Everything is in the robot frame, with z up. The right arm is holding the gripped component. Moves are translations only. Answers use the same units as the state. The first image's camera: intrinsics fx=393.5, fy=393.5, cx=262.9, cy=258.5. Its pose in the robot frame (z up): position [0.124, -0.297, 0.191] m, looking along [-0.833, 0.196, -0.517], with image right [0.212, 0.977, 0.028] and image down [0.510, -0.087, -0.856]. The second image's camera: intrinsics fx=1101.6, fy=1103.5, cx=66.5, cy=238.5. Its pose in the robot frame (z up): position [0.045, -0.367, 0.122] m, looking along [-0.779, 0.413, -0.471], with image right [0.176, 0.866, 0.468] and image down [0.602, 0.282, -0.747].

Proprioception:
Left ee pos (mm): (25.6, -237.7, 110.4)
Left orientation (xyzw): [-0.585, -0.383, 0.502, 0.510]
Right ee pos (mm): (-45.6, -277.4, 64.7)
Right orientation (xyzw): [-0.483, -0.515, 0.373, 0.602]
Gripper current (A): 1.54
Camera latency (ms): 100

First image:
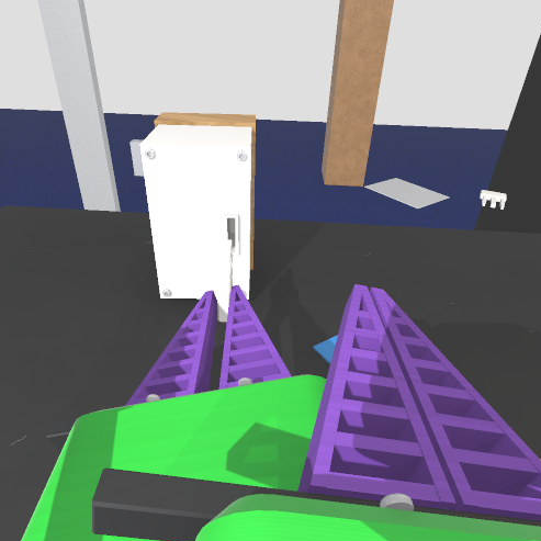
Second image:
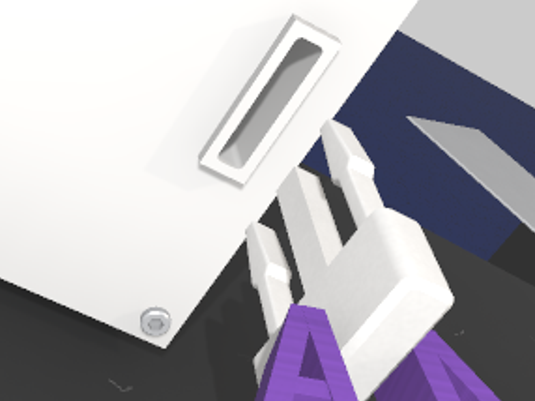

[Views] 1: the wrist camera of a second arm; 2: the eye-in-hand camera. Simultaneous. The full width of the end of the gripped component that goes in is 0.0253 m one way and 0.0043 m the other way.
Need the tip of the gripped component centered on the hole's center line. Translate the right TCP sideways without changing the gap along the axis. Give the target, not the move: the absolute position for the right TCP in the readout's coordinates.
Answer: (-45.6, -277.4, 64.7)
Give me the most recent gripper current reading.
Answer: 1.54 A
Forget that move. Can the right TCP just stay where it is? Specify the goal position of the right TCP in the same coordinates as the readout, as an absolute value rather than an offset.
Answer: (-45.6, -277.4, 64.7)
